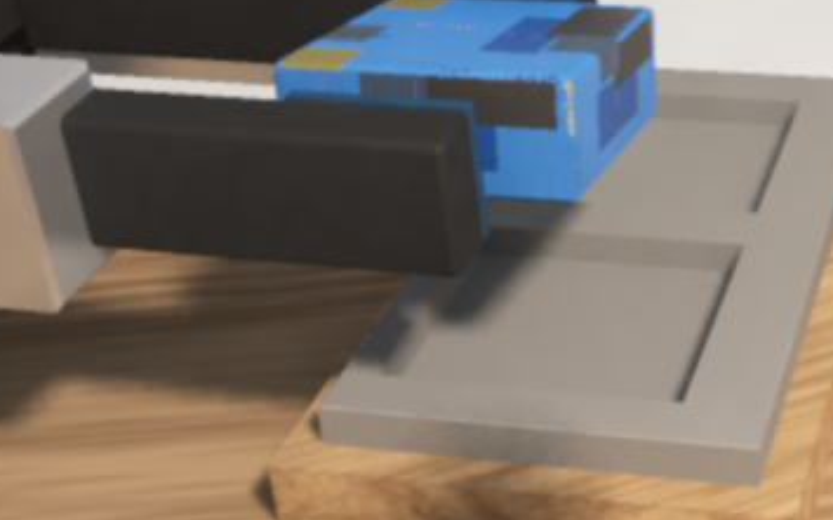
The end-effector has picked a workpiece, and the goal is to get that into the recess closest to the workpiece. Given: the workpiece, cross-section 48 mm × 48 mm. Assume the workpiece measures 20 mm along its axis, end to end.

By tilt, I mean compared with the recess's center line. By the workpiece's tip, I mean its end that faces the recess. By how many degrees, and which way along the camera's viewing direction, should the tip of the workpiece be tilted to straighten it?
8° away from the camera
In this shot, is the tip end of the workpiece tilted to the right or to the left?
It's tilted to the left.
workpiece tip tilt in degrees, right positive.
-3
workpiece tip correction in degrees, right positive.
3
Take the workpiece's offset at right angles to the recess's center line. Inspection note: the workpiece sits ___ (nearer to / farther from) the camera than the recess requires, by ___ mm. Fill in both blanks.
Nearer to, 7 mm
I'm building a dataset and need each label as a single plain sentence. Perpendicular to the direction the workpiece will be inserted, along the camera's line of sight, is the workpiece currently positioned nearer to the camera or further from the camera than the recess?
It is positioned nearer to the camera.
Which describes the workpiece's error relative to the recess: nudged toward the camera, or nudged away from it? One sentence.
It's nudged toward the camera.
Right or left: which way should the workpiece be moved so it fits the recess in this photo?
right
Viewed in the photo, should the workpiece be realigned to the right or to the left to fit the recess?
Right
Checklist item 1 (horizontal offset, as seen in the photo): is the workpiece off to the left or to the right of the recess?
Left
